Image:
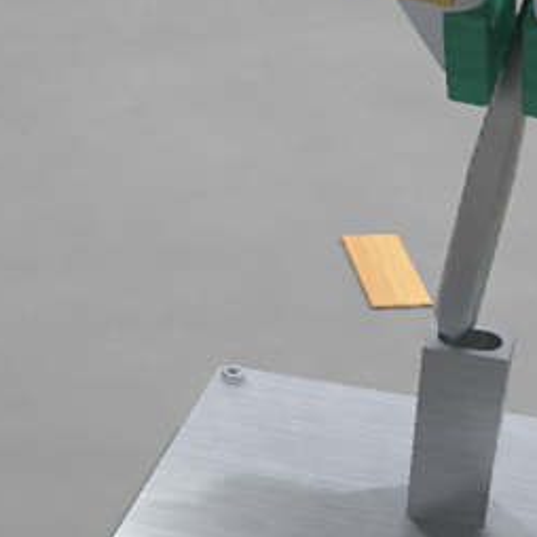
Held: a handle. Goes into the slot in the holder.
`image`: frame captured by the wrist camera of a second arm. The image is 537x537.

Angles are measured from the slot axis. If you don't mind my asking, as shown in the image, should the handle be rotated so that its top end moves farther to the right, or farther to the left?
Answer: Its top end should move 7° farther to the left.

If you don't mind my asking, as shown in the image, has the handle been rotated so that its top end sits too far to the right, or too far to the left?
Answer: Its top end sits 7° too far to the right.

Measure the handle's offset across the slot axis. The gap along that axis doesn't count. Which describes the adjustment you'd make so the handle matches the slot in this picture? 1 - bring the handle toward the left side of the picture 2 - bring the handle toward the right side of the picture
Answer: 2

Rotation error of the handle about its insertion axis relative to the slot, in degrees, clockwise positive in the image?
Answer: +16

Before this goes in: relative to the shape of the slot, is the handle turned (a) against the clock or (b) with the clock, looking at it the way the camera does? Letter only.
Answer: b

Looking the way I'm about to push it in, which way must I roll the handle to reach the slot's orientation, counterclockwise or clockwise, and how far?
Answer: Counterclockwise, 16°.

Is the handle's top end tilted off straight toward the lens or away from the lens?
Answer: Away from the lens, 4 degrees.

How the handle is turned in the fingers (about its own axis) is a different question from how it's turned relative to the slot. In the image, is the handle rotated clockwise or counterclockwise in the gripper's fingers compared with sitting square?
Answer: clockwise
